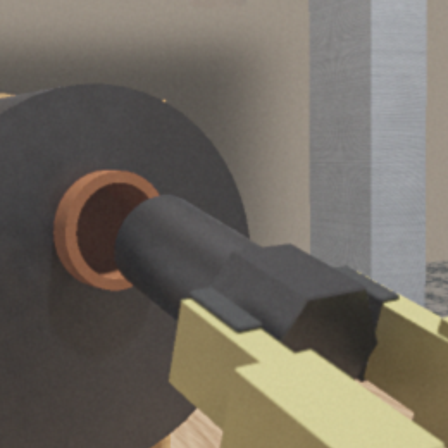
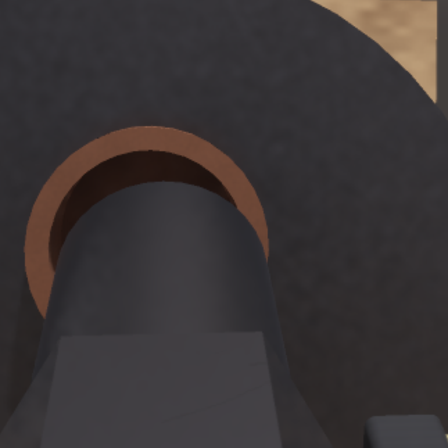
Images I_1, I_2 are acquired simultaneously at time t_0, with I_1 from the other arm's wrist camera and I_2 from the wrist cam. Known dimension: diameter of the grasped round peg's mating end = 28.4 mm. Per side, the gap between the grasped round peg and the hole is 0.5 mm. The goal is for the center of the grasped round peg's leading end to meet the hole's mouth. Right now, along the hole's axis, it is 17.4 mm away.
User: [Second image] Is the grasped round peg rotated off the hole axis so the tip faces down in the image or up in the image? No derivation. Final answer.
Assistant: Up
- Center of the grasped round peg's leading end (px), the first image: (157, 241)
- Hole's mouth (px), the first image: (119, 230)
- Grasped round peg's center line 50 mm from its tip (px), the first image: (269, 319)
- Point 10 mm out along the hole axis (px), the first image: (136, 232)
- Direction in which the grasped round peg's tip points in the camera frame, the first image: [-0.55, -0.34, 0.76]
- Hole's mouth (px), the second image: (148, 248)
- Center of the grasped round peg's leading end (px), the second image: (162, 280)
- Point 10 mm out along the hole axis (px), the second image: (147, 257)
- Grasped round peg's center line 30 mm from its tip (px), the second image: (161, 408)
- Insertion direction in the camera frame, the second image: [-0.11, 0.07, 0.99]
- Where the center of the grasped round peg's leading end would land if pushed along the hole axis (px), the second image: (162, 262)
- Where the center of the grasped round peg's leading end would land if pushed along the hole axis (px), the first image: (125, 236)
